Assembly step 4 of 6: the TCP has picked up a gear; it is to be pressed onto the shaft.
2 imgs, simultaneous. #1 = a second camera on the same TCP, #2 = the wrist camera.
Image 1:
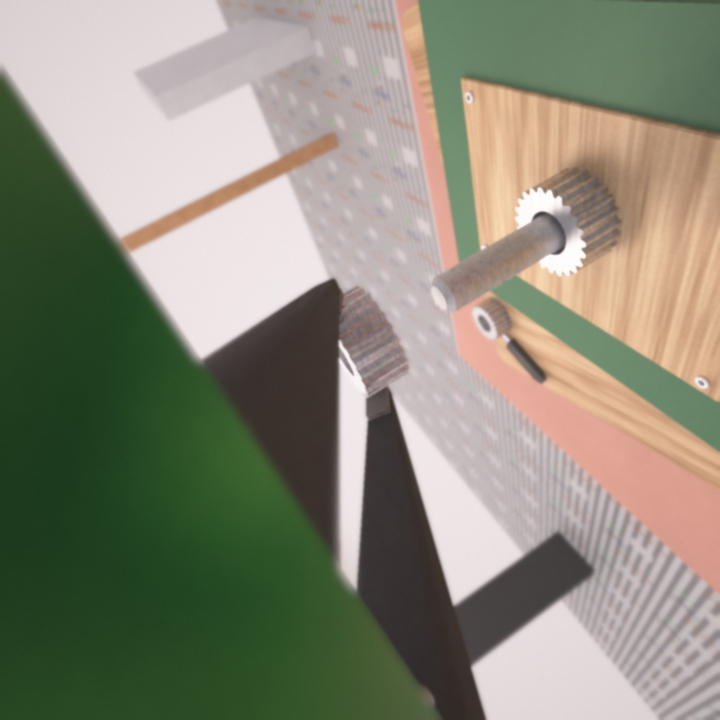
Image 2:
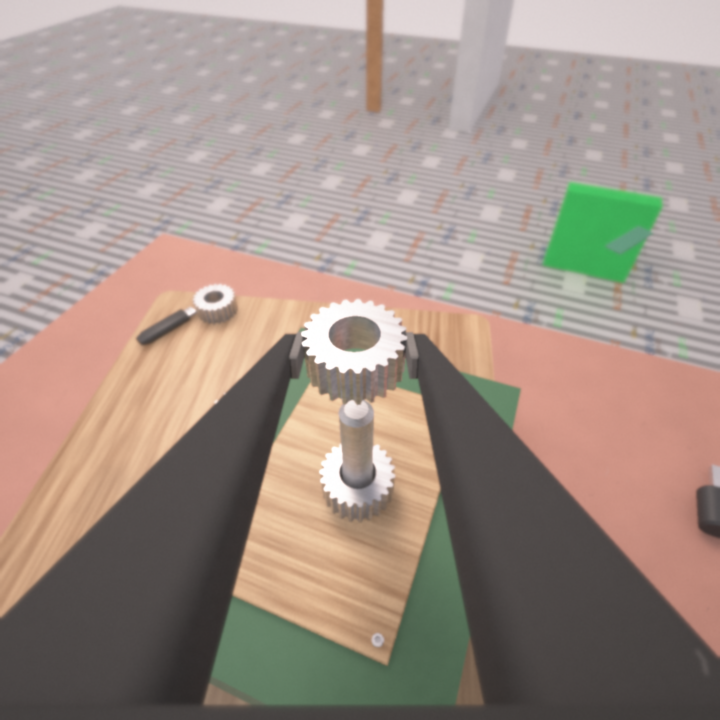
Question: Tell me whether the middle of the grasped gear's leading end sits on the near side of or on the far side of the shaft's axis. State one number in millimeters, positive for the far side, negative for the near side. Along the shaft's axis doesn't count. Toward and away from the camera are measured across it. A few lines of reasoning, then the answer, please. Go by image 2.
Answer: Image 2: leading end at x=355, y=366, shaft at x=356, y=409
Image 1: leading end at x=381, y=330, shaft at x=438, y=298
Let g be the gap along the axis, d the offset away from image 2's camera, and s the offset to the right in image 2
s ≈ 0.0 mm
In image 2 it looks 13.2 mm out along the axis: 0.6 g + 0.8 d = 13.2
In image 1 it looks 19.3 mm out along the axis: 0.94 g + 0.33 d - 0.12 s = 19.3
Solving: g = 20.0 mm, d = 1.5 mm
Final answer: 1.5
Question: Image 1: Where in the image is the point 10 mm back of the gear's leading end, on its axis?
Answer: x=352, y=346
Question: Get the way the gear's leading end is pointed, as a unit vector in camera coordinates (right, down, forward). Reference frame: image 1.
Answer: [0.85, -0.51, 0.15]
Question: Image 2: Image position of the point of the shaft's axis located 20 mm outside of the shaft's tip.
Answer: x=355, y=370
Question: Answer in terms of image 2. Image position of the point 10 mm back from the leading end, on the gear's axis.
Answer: x=354, y=343
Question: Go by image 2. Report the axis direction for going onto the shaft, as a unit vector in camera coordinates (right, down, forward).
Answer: [0.00, 0.68, 0.73]
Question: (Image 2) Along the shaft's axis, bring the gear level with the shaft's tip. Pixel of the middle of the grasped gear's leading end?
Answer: x=356, y=405
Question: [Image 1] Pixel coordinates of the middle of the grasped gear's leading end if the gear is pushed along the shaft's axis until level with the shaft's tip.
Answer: x=436, y=297
